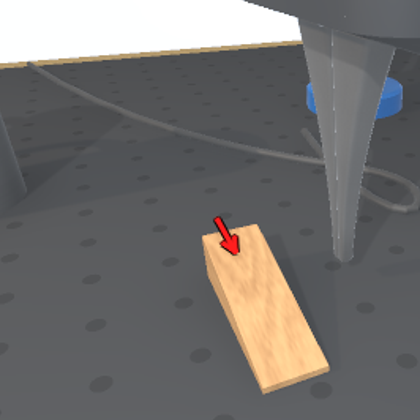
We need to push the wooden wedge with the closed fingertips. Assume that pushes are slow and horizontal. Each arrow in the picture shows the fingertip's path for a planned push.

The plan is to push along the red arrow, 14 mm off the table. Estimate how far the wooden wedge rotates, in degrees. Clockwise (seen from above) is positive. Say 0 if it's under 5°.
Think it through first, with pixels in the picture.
The push goes from (217, 219) to (235, 251).
In the picture, it goes mostly down.
The center of mass is at (252, 290). Projected to the push's height, it's at (251, 279).
The push's line passes through the center of mass.
Pushing down, through the center of mass, slides it with almost no turn.
Answer: 0
